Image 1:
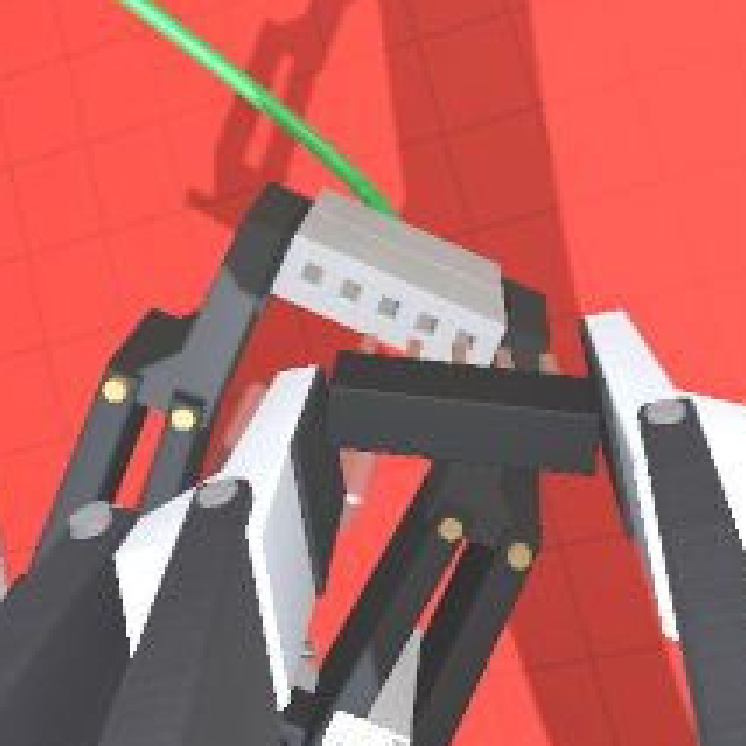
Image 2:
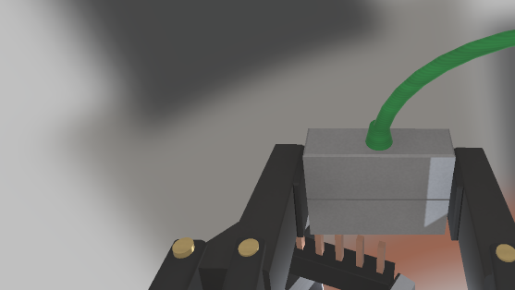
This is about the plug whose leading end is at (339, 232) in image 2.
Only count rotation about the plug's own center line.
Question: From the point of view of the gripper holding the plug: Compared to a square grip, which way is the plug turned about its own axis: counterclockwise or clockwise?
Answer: clockwise
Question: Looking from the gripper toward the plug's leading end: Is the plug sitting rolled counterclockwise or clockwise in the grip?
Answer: clockwise
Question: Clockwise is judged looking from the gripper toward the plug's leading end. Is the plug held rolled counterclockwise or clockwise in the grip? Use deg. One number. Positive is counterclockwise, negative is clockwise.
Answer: -17
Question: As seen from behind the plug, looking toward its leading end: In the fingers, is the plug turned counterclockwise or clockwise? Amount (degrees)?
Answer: clockwise, 17 degrees
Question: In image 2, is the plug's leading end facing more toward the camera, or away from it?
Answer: toward
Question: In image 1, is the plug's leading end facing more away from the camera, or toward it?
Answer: away
